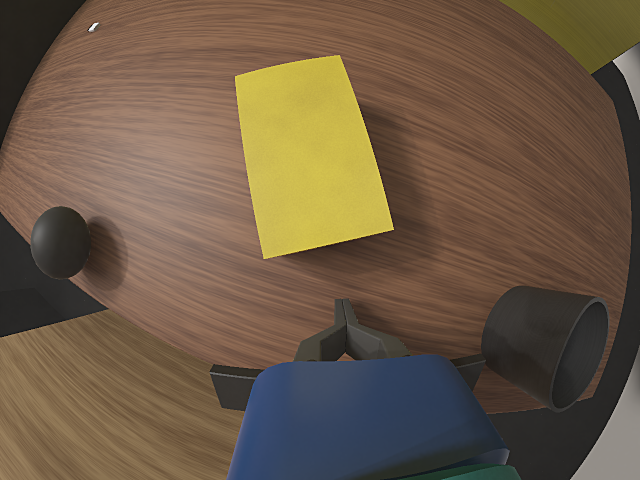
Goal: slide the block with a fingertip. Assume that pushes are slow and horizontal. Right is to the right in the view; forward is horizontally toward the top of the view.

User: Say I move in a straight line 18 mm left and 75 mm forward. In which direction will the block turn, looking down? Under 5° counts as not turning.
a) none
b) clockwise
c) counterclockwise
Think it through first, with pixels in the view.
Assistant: The push goes from (341, 312) to (313, 195).
In the view, it goes mostly up.
The center of mass is at (307, 156). Projected to the push's height, it's at (308, 164).
The push's line passes through the center of mass.
Pushing up, through the center of mass, slides it with almost no turn.
Answer: a

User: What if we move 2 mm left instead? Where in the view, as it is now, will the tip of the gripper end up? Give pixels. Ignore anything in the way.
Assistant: (337, 311)
